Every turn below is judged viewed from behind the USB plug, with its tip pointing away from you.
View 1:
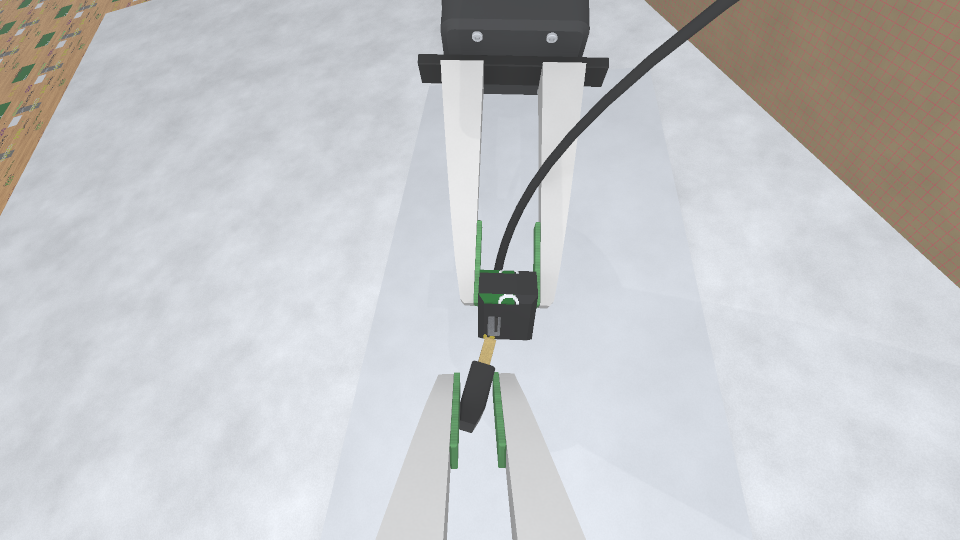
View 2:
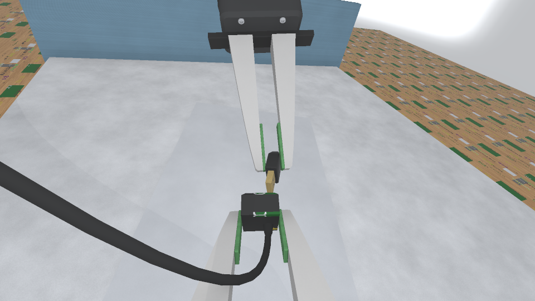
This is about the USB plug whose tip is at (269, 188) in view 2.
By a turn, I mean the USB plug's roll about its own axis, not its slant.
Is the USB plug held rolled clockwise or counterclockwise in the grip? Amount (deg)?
Clockwise, 7 degrees
